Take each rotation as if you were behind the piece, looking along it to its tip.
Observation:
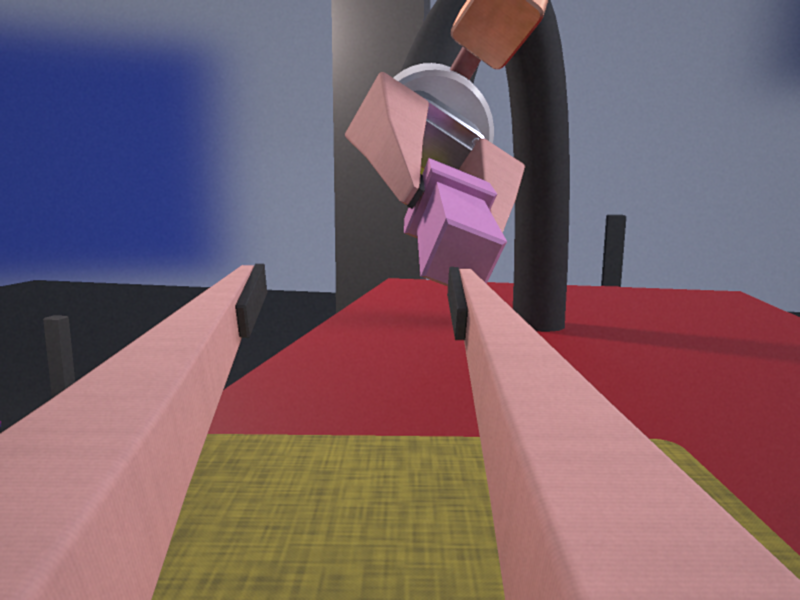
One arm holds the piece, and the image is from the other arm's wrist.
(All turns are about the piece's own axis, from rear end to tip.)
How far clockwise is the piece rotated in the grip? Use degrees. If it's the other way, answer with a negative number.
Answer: 10

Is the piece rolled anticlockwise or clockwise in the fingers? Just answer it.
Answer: clockwise
